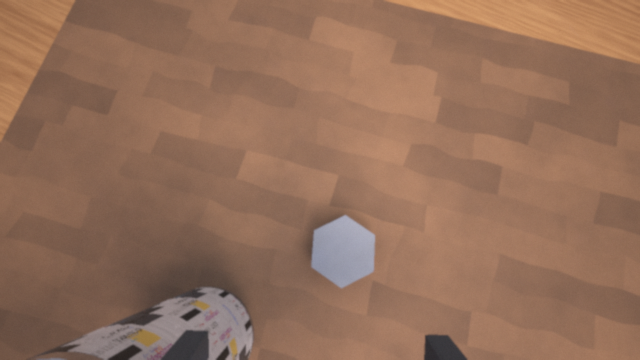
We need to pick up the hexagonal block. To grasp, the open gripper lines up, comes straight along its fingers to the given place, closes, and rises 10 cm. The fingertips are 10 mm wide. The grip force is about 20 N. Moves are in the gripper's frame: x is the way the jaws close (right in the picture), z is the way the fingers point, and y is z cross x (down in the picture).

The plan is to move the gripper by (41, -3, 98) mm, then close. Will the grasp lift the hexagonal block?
No

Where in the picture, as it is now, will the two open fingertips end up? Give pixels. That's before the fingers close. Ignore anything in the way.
(321, 251) and (432, 253)

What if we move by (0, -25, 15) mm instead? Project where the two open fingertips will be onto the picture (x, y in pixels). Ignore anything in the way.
(222, 262) and (413, 266)

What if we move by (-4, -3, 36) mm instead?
(228, 290) and (388, 293)

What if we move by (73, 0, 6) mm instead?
(405, 337) and (609, 341)
